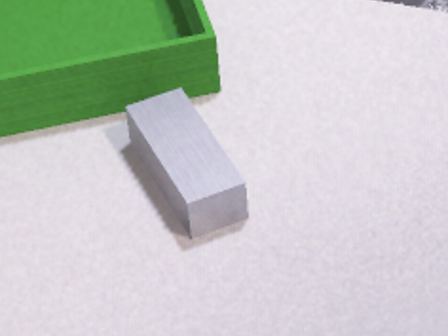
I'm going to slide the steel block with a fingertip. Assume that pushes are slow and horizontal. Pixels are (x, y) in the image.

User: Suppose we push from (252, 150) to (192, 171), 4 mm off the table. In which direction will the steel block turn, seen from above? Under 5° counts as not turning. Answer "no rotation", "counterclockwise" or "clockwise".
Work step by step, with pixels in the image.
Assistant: In the image, it goes mostly left.
The center of mass is at (186, 161). Projected to the push's height, it's at (187, 173).
The push's line passes through the center of mass.
Pushing left, through the center of mass, slides it with almost no turn.
Answer: no rotation
